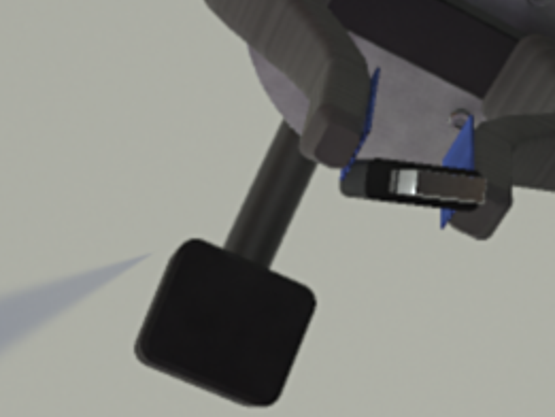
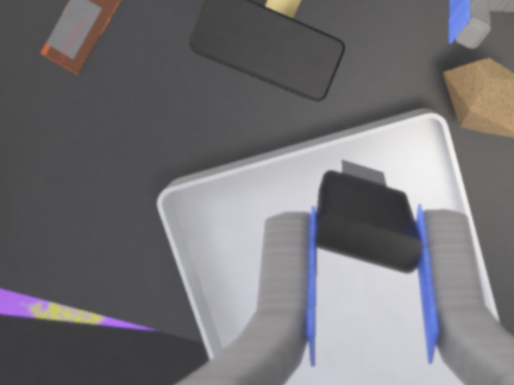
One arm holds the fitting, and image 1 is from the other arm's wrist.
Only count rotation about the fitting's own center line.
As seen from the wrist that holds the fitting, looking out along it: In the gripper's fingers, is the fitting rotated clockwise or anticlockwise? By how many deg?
18 degrees clockwise
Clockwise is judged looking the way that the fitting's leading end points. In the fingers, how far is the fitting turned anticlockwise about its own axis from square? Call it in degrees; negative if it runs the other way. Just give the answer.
-18
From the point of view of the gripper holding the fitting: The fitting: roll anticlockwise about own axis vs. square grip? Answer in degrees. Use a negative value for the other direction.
-18
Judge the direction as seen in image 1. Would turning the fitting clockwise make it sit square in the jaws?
yes
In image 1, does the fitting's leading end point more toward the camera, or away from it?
toward
